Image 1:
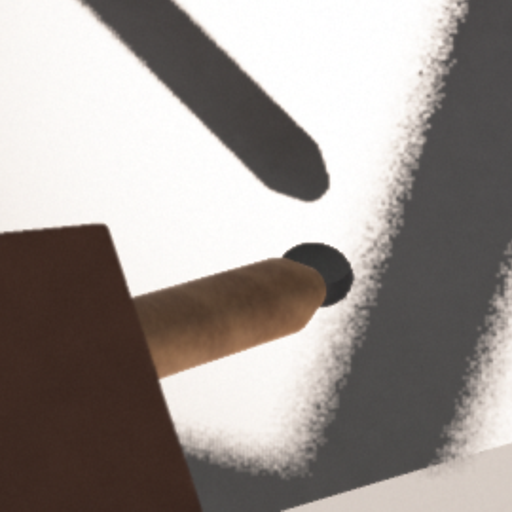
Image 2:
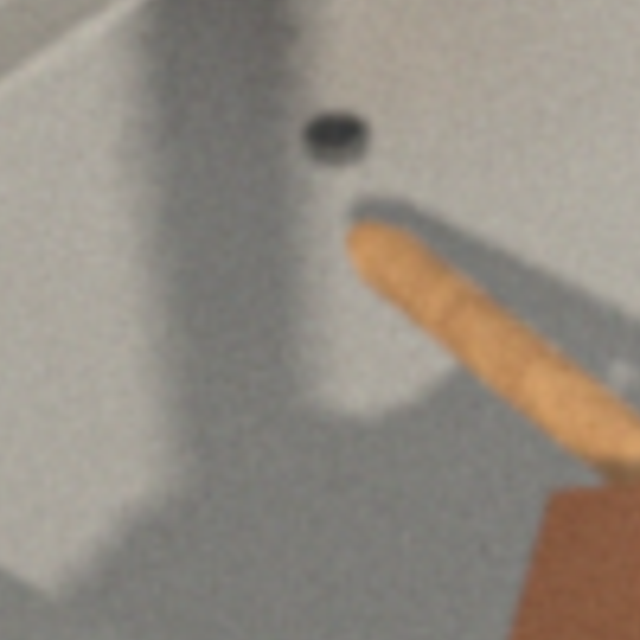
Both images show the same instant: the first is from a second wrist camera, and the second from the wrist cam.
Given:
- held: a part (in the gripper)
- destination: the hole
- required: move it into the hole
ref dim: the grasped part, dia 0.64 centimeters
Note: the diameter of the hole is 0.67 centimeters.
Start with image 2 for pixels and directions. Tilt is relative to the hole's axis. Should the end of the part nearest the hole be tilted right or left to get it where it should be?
right
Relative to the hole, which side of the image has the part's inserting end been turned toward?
Left
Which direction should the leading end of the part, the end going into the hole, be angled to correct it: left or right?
right
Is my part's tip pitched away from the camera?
No.
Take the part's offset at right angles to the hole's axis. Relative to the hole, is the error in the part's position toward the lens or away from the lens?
Away from the lens
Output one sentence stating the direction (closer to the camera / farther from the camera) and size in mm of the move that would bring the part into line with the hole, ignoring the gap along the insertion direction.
Move it 4.8 mm closer to the camera.
